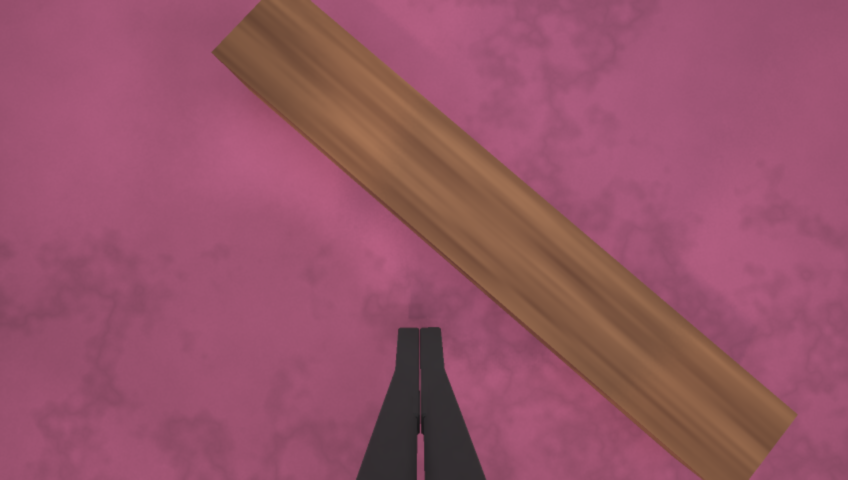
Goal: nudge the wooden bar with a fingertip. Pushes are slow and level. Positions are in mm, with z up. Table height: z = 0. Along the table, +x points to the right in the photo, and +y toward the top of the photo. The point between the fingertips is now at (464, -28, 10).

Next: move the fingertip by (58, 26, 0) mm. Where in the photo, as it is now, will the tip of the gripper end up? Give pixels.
(588, 259)

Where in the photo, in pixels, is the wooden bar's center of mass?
(490, 232)

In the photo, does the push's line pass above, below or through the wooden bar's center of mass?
Below it

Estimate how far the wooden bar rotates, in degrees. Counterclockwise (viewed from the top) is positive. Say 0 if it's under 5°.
20

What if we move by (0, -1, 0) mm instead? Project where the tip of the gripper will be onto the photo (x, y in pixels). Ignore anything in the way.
(419, 338)

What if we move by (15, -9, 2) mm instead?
(464, 364)
